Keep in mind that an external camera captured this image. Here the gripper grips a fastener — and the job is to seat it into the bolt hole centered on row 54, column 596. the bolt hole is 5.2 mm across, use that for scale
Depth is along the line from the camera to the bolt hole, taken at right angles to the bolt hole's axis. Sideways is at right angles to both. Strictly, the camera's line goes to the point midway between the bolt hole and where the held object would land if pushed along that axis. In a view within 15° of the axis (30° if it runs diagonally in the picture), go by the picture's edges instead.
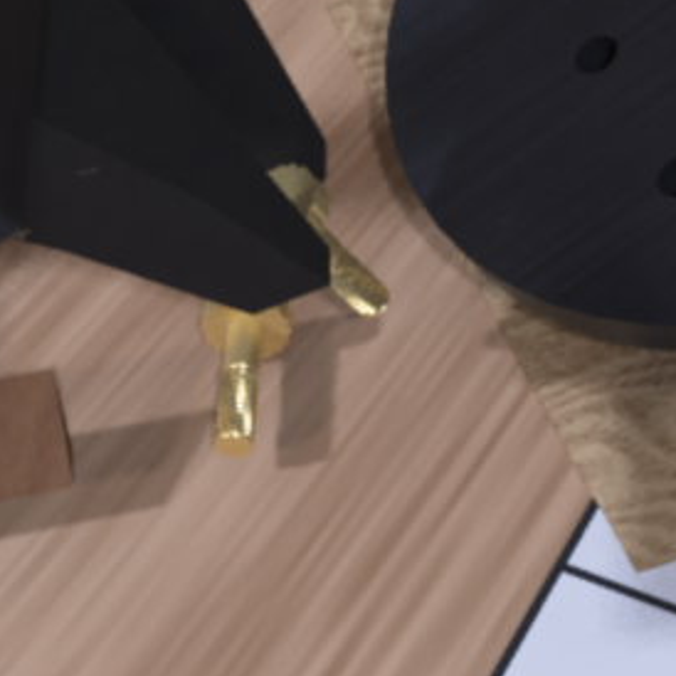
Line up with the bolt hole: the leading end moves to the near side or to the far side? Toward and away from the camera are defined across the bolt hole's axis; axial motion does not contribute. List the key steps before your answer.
Leading end at (374, 301), bolt hole at (596, 54)
Gap along the axis ≈ 5.2 mm
Pushed straight in, it lands at (399, 325)
Its miss has a component of 75.9 px to the near side
Scale that way ≈ 6.53 px/mm
Offset = 75.9 / 6.53 = 11.6 mm
So: far side

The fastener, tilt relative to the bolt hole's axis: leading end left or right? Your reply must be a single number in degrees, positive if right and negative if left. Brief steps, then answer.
Leading end at (374, 301)
10 mm back along its center line: (323, 253)
If it were straight, that would be at (323, 253)
The difference has a component of 0.0 px right
At about 9.9 px/mm, that's 0.0 / 9.9 = 0.0 mm
Its rear end leans asin(0.0 / 10) = 0° that way
So: 0

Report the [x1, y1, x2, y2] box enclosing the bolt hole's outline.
[574, 35, 617, 73]

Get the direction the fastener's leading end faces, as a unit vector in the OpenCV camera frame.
[0.45, 0.50, 0.74]

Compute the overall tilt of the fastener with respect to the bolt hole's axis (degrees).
0 deg
